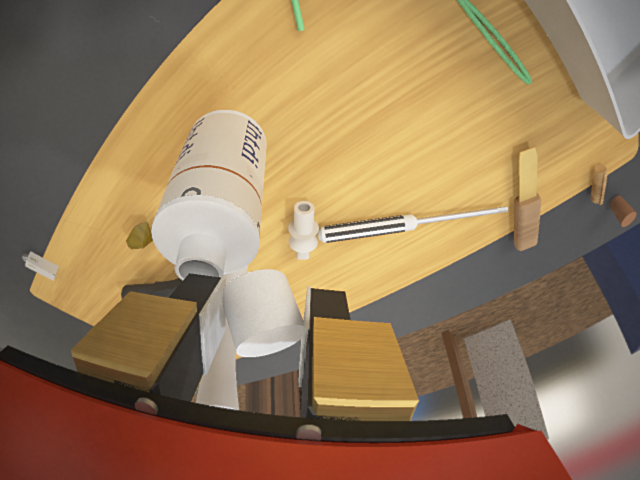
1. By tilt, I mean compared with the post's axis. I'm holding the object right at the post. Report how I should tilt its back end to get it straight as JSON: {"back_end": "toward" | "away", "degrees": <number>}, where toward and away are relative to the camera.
{"back_end": "toward", "degrees": 2}
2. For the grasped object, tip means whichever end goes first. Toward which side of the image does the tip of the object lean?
Left
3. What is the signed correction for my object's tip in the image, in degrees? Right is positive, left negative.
19°
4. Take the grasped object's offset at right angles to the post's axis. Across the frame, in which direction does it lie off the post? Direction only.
right
